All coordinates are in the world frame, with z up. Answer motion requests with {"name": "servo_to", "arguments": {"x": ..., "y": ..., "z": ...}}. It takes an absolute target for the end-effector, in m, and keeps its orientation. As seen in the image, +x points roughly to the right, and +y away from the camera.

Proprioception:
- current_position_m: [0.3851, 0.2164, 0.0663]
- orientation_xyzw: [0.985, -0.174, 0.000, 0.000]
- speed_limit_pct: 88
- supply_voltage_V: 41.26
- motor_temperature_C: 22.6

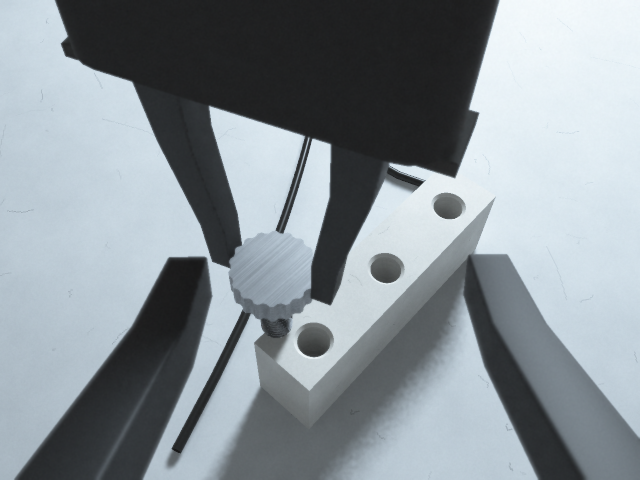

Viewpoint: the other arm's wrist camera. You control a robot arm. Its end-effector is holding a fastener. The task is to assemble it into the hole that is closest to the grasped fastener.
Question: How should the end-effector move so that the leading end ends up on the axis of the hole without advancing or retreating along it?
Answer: {"name": "servo_to", "arguments": {"x": 0.4038, "y": 0.2093, "z": 0.0663}}
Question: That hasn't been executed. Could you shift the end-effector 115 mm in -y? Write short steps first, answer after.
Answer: Now at [0.3851, 0.2164, 0.0663]
Move by [0.0000, -0.1150, 0.0000]
x: 0.3851 + 0.0000 = 0.3851
y: 0.2164 - 0.1150 = 0.1014
z: 0.0663 + 0.0000 = 0.0663
Answer: {"name": "servo_to", "arguments": {"x": 0.3851, "y": 0.1014, "z": 0.0663}}
